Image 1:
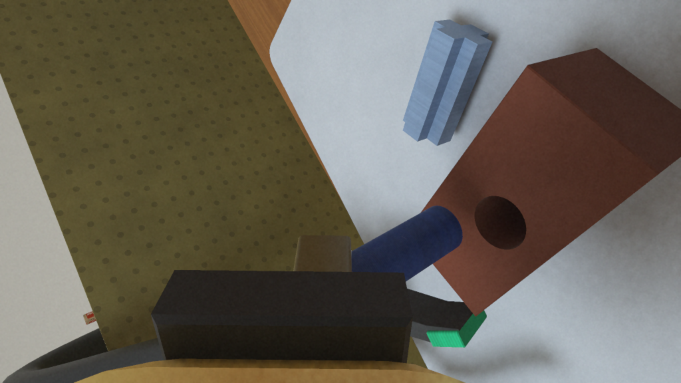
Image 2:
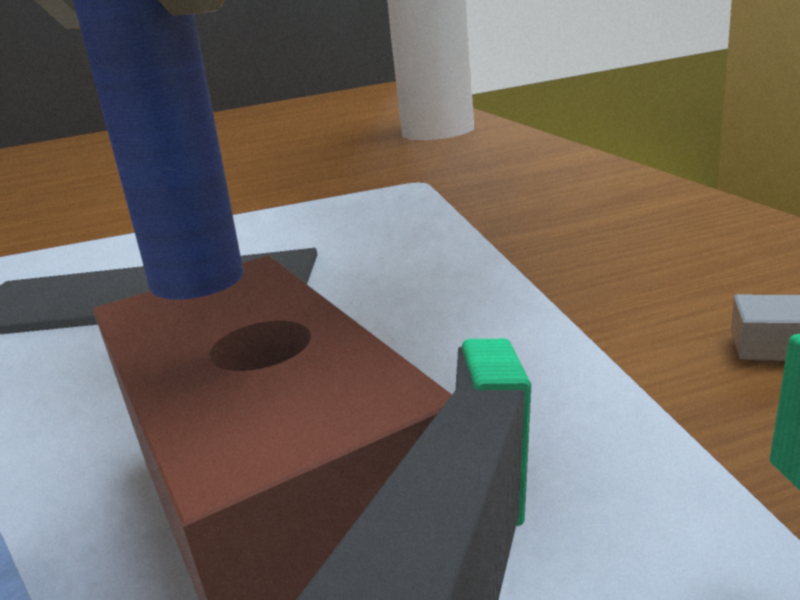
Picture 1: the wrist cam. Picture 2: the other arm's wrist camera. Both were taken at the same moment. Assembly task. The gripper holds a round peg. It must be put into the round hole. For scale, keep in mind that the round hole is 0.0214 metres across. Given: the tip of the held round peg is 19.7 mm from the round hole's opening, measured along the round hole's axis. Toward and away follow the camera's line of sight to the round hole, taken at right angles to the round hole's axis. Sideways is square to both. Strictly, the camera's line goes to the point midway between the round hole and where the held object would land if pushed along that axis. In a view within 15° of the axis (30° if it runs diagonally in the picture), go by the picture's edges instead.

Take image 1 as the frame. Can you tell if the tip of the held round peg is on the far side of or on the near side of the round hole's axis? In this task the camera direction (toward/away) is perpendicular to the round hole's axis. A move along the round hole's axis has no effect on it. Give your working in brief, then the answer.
Image 1: leading end at (442,227), round hole at (499,222)
Image 2: leading end at (197,278), round hole at (260,344)
Let g be the gap along the axis, d the offset away from image 1's camera, and s the offset downward in image 1
s ≈ -8.6 mm
In image 1 it looks 17.2 mm out along the axis: 0.64 g + 0.77 d + 0.03 s = 17.2
In image 2 it looks 14.7 mm out along the axis: 0.9 g - 0.44 d = 14.7
Solving: g = 19.5 mm, d = 6.5 mm
Answer: Far side
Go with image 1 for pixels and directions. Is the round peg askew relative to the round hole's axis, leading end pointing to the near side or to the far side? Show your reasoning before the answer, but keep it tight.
Leading end at (442,227)
30 mm back along its center line: (383,263)
If it were straight, that would be at (384,259)
The difference has a component of 2.5 px to the far side
At about 1.76 px/mm, that's 2.5 / 1.76 = 1.4 mm
Its back end leans asin(1.4 / 30) = 3° that way, so its leading end points to the near side
Answer: Near side
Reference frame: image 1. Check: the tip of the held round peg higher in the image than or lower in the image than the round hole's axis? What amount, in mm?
8.6 mm higher
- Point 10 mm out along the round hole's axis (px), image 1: (483,232)
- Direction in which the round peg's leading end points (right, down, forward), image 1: [0.78, -0.35, 0.53]
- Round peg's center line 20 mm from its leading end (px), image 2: (173,174)
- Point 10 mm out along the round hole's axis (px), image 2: (250,301)
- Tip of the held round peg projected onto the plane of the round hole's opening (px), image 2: (221,368)
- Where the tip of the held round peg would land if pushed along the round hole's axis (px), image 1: (475,210)
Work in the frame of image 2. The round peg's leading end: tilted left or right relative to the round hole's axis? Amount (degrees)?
2 degrees left
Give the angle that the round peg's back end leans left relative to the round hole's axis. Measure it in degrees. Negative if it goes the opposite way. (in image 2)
-2
